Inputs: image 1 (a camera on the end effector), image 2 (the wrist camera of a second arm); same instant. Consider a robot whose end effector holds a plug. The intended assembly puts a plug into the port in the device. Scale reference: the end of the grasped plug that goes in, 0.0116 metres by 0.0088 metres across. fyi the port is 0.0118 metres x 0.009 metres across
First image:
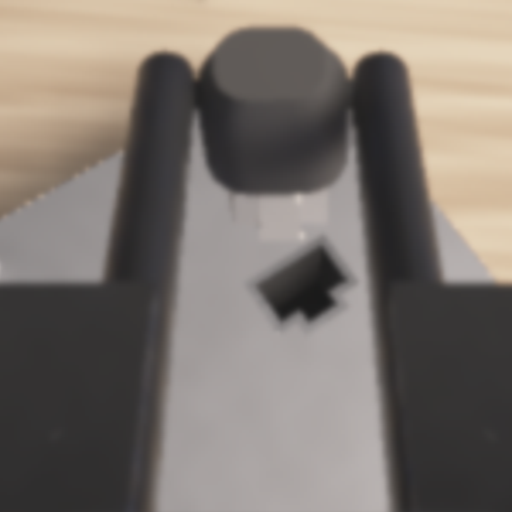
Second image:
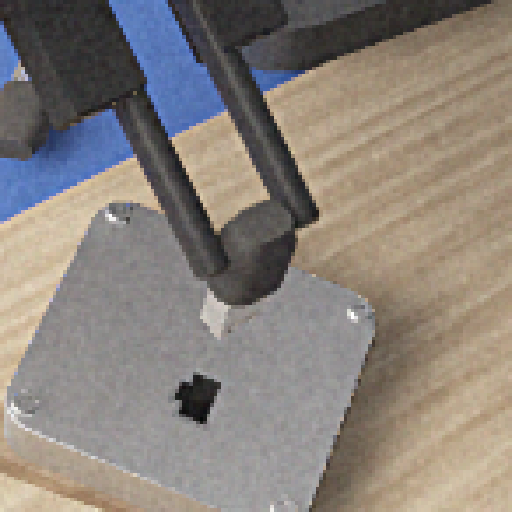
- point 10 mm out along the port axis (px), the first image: (303, 255)
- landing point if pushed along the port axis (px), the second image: (207, 384)
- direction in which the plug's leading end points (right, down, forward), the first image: [0.04, 0.55, 0.84]
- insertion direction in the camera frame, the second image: [-0.18, 0.45, 0.88]
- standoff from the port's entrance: 32 mm
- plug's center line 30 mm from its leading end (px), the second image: (258, 236)
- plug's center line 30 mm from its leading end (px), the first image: (271, 85)
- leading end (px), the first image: (280, 199)
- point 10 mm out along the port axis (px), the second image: (206, 379)
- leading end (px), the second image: (230, 317)

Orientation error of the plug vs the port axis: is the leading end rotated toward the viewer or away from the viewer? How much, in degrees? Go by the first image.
away, 2°

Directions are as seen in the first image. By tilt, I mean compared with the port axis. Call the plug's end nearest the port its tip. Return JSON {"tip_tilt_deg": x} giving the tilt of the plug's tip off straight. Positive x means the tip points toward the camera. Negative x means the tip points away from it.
{"tip_tilt_deg": -2}

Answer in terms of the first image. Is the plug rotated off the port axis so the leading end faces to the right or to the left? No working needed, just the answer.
right

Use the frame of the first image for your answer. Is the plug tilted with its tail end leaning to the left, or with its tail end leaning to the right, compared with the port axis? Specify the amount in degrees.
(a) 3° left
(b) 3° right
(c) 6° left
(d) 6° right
a

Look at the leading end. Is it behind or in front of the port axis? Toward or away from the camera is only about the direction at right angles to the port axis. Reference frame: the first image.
in front
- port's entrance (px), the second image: (199, 398)

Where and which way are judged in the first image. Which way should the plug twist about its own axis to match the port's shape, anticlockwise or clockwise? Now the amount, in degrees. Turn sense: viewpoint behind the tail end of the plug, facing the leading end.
anticlockwise, 33°

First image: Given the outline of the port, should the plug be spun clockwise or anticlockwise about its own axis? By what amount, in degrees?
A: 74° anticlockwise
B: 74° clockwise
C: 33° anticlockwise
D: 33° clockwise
C
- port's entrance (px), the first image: (301, 283)
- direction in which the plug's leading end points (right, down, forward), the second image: [-0.20, 0.50, 0.84]
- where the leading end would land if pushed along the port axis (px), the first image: (276, 296)

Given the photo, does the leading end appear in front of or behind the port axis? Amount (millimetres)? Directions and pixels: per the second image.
behind, 4 mm

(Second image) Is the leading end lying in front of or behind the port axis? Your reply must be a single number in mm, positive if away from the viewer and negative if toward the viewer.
4
